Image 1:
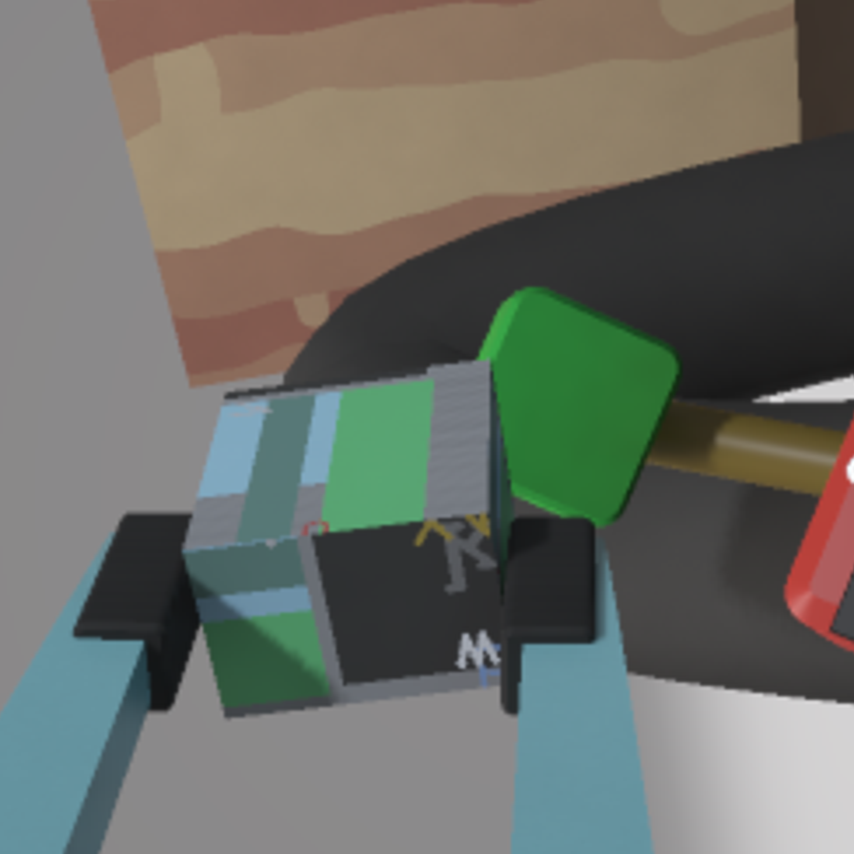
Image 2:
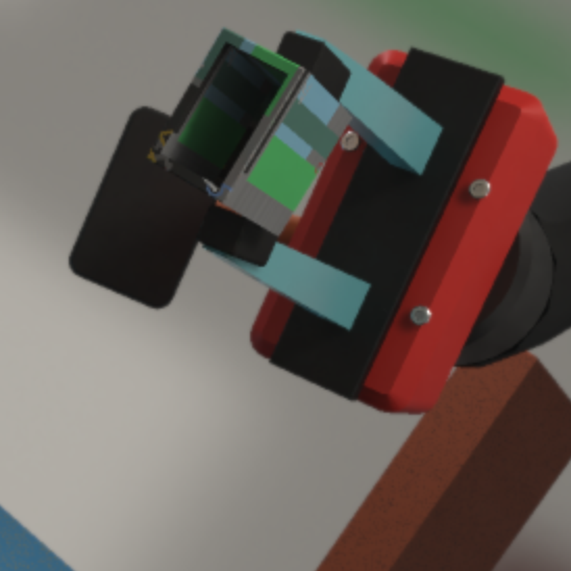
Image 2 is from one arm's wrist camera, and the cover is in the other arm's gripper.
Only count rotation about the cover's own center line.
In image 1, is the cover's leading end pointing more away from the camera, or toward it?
away
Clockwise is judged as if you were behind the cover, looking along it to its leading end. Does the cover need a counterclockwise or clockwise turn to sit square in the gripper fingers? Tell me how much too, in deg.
clockwise, 8°
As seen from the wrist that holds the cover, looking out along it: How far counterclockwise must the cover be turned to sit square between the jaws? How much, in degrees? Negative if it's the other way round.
-8
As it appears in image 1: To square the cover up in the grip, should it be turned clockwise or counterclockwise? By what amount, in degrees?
clockwise, 8°
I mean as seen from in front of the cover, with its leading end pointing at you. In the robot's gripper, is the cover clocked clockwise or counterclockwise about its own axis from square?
clockwise
